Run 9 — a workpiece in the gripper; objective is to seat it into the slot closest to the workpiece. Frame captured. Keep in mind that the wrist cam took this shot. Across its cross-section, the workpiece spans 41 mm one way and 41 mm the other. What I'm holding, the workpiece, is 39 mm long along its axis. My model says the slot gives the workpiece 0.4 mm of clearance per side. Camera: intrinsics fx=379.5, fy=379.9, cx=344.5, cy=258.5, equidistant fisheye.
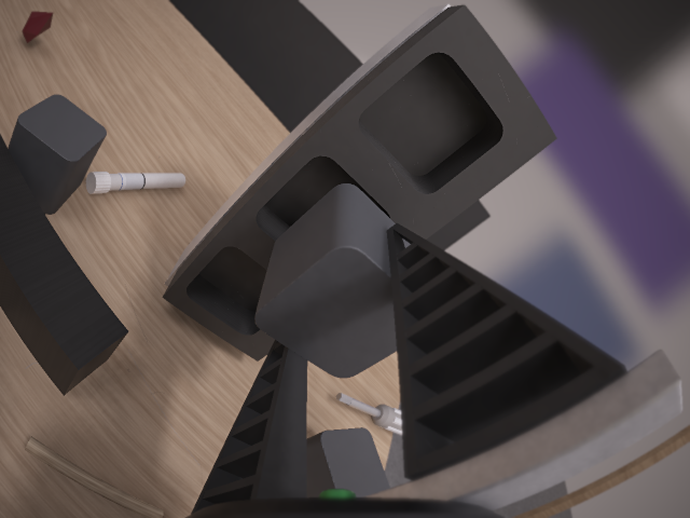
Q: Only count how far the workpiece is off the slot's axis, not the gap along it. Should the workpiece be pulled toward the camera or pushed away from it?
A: pulled
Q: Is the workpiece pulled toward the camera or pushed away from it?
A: pushed
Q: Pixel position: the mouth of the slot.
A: [322, 220]
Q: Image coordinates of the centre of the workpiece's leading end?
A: [344, 249]
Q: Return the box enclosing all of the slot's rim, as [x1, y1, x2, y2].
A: [249, 149, 397, 280]
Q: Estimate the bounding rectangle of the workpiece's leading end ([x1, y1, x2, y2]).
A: [267, 175, 422, 307]
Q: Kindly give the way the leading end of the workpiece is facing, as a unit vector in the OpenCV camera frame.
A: [0.00, -0.57, 0.82]
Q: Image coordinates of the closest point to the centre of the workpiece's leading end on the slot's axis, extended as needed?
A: [320, 238]
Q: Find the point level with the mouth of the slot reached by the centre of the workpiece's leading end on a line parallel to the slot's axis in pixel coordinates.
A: [344, 230]
